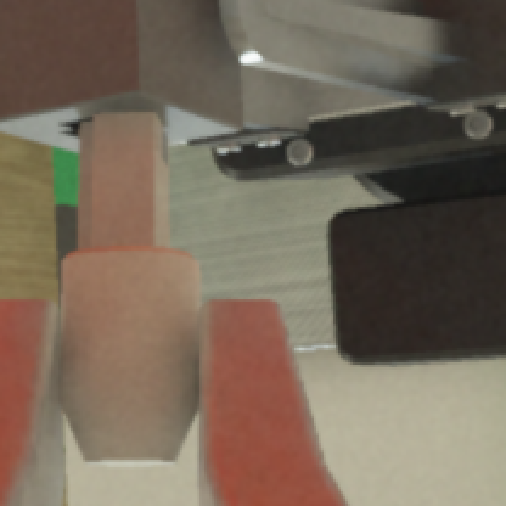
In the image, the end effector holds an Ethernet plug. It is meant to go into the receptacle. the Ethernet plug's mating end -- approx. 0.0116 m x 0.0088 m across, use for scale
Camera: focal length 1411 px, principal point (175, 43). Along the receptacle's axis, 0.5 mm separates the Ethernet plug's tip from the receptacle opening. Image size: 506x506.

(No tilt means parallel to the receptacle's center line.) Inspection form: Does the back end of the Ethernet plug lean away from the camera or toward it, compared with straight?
The back end leans 2° toward the camera.

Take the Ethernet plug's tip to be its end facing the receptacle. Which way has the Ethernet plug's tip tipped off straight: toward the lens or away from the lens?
Away from the lens, by 2°.

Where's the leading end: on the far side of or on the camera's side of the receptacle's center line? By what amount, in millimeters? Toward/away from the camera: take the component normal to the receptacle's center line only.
camera's side, 4 mm

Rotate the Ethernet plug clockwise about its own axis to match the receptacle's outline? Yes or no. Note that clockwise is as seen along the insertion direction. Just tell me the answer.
no

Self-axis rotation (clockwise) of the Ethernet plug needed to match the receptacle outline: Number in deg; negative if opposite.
-24

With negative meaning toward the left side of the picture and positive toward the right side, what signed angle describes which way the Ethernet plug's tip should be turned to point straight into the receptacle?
-2°

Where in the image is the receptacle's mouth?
(113, 128)

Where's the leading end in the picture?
(132, 124)

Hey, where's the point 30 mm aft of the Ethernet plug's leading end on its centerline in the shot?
(130, 402)

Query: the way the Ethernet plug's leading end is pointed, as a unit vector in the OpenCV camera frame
[0.00, -0.95, 0.32]

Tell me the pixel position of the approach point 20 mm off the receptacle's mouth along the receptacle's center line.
(118, 306)

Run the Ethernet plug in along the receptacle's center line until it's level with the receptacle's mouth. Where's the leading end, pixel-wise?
(132, 120)
